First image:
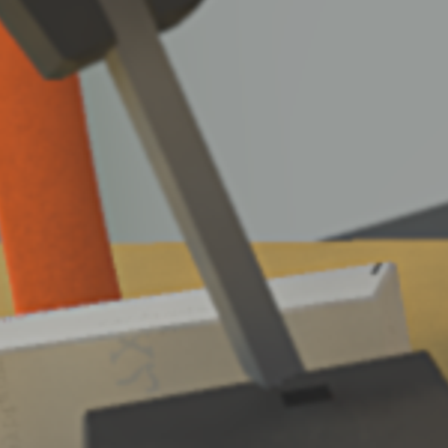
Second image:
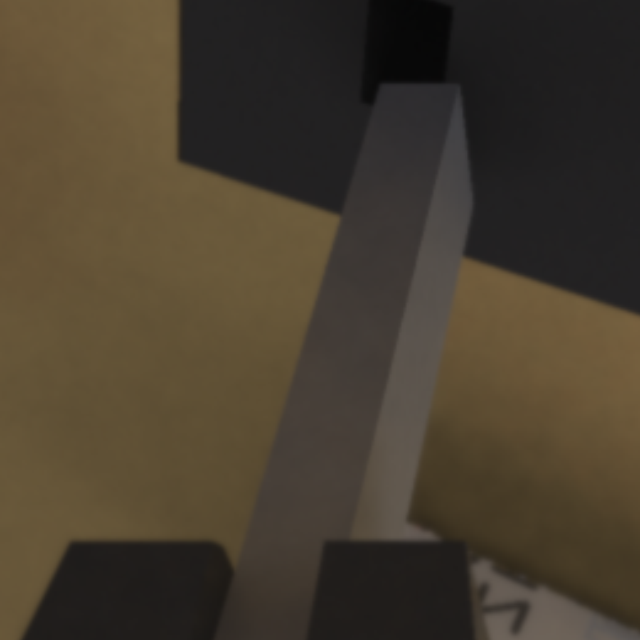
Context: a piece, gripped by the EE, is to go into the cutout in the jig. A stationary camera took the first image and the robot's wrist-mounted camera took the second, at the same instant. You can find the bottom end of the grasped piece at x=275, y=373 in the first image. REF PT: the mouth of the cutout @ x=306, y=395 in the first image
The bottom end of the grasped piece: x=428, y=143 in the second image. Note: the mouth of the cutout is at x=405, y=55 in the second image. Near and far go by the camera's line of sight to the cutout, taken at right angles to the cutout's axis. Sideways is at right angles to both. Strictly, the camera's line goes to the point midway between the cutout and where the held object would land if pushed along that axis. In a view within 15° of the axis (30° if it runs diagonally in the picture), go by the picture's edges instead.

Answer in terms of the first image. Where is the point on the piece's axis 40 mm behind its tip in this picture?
x=110, y=2

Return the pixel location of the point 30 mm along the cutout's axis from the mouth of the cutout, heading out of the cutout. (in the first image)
x=251, y=95

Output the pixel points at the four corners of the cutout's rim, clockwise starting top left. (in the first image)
x=280, y=392, x=327, y=383, x=334, y=399, x=285, y=408

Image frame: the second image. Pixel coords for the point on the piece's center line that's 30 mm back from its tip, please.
x=332, y=524

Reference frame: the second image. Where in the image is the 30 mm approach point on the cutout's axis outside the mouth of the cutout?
x=148, y=424

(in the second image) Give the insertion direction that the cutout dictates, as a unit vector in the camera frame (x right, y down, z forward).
[0.24, -0.61, 0.75]

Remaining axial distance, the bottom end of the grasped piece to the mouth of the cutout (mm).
2 mm

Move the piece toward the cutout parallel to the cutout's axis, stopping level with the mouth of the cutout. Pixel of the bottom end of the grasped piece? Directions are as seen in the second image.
x=441, y=123

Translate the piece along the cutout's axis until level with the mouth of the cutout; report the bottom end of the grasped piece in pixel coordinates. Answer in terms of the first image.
x=279, y=393

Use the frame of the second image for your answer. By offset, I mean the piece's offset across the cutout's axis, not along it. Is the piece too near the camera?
No

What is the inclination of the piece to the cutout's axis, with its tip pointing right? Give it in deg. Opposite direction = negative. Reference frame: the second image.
-10.3

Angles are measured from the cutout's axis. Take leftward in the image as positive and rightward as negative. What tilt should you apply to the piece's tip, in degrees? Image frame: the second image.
-10.3°

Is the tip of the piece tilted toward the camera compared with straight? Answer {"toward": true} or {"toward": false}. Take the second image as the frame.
{"toward": false}

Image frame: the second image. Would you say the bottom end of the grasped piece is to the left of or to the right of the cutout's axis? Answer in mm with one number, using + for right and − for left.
4

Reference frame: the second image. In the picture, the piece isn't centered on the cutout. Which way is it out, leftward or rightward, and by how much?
Rightward, 4 mm

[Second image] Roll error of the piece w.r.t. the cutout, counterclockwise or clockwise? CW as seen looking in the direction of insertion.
Counterclockwise

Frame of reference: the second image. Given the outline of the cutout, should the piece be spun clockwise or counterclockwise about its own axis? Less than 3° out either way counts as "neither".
Clockwise
